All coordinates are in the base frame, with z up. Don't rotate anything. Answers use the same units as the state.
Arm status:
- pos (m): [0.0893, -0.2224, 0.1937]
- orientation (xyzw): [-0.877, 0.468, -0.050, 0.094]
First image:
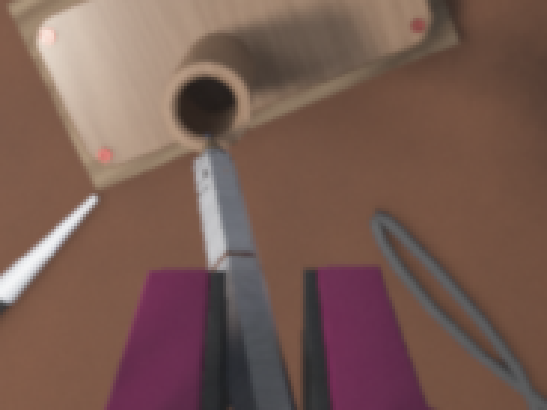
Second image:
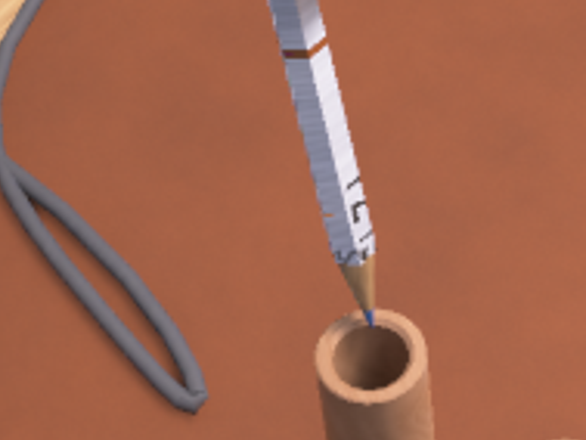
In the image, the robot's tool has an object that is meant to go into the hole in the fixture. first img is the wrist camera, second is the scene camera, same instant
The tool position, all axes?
[0.0893, -0.2224, 0.1937]
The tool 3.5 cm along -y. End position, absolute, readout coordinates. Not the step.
[0.0893, -0.2574, 0.1937]
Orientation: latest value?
[-0.877, 0.468, -0.050, 0.094]
